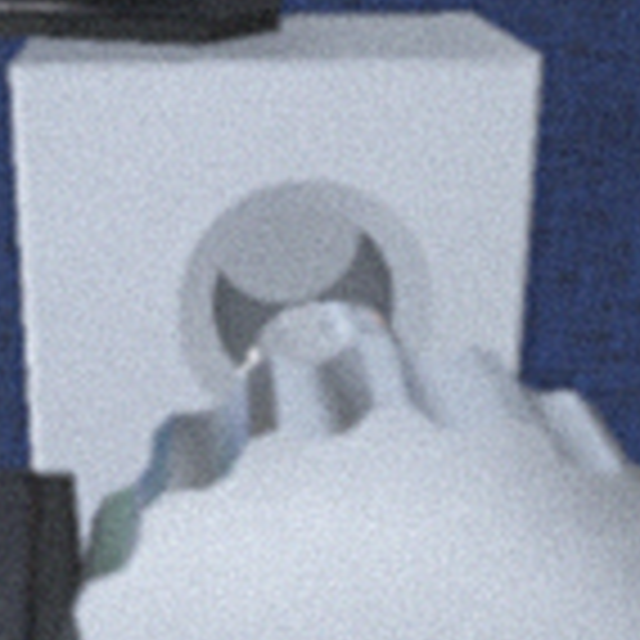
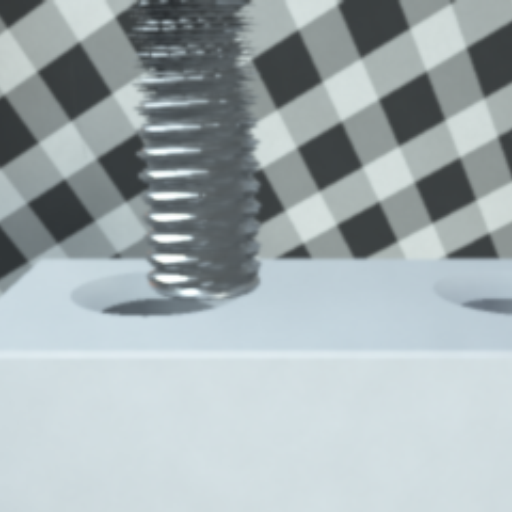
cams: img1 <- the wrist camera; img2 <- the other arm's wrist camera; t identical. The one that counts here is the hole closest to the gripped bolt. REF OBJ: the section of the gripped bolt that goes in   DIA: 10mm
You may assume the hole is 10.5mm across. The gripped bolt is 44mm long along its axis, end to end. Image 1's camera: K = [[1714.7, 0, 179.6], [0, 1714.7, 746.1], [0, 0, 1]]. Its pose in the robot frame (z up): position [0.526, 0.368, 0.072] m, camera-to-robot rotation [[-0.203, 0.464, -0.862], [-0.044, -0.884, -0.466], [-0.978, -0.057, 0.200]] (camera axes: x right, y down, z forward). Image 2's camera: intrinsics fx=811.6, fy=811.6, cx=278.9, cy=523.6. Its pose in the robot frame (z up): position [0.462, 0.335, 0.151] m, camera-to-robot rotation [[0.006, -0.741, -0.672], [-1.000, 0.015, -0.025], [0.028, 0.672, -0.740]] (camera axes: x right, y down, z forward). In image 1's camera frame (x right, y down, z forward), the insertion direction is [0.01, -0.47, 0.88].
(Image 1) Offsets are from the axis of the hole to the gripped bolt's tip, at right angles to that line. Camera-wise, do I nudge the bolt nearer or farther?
nearer
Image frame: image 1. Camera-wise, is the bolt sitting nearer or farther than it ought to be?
farther
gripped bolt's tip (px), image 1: (324, 382)
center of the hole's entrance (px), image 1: (305, 312)
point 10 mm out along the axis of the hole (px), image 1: (317, 359)
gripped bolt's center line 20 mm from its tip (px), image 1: (347, 503)
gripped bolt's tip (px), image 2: (204, 285)
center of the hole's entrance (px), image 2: (157, 291)
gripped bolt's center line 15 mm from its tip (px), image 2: (196, 88)
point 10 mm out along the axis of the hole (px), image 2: (147, 164)
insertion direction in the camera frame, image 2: [0.00, 0.86, 0.51]
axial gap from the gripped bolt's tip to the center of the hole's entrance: 0.2 mm
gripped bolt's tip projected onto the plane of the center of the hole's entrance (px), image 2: (204, 287)
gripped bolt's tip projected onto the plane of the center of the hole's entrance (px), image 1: (324, 381)
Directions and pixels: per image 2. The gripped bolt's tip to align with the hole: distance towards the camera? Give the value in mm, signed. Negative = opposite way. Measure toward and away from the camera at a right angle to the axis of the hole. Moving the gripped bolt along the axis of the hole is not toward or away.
0.7
